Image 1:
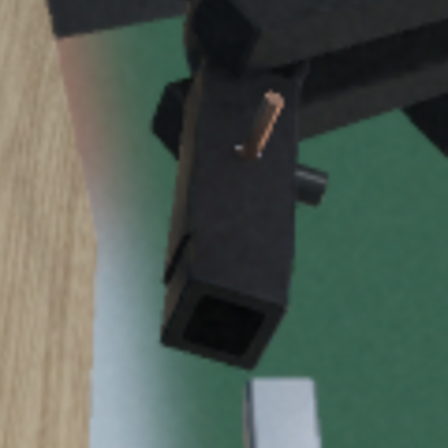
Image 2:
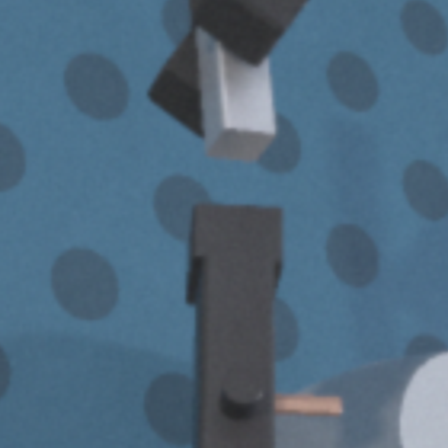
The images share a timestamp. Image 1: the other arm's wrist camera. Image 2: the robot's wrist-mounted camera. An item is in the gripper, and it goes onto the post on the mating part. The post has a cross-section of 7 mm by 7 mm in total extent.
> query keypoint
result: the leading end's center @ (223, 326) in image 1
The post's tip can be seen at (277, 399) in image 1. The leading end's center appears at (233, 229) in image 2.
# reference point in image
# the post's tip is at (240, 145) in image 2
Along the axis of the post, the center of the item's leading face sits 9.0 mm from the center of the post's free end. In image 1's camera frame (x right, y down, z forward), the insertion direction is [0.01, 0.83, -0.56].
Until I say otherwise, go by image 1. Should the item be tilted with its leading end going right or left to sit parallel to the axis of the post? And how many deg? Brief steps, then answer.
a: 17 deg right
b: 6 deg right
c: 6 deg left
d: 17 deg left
Leading end at (223, 326)
30 mm back along its center line: (237, 154)
If it were straight, that would be at (211, 126)
The difference has a component of 24.2 px right
At about 8.36 px/mm, that's 24.2 / 8.36 = 2.9 mm
Its back end leans asin(2.9 / 30) = 6° that way, so its leading end points left
So: b

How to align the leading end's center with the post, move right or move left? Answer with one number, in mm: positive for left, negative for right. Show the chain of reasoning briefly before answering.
Leading end at (223, 326), post at (277, 399)
Gap along the axis ≈ 9.0 mm
Pushed straight on, it lands at (227, 396)
Its miss has a component of 50.2 px left
Scale that way ≈ 9.73 px/mm
Offset = 50.2 / 9.73 = 5.2 mm
So: -5.2

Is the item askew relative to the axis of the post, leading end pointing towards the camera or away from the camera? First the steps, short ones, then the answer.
Leading end at (223, 326)
30 mm back along its center line: (237, 154)
If it were straight, that would be at (211, 126)
The difference has a component of 27.2 px away from the camera
At about 6.02 px/mm, that's 27.2 / 6.02 = 4.5 mm
Its back end leans asin(4.5 / 30) = 9° that way, so its leading end points towards the camera
So: Towards

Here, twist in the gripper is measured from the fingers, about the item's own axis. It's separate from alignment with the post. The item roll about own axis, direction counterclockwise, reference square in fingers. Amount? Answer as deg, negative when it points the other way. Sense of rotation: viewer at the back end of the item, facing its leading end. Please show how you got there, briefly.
Across its leading end, its midline runs from (173, 311) to (272, 341)
Square in the fingers, that would run from (173, 311) to (272, 341)
So it's rolled about 0°
So: 0

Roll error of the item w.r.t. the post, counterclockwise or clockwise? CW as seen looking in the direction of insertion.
Counterclockwise

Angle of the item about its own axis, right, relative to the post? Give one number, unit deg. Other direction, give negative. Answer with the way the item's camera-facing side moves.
16
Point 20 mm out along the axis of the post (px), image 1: (265, 251)
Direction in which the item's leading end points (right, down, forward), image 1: [-0.11, 0.74, -0.67]
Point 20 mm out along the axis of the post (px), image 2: (253, 292)
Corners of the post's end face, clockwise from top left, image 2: (225, 127), (277, 133), (254, 162), (204, 156)
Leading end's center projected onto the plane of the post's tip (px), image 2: (228, 166)
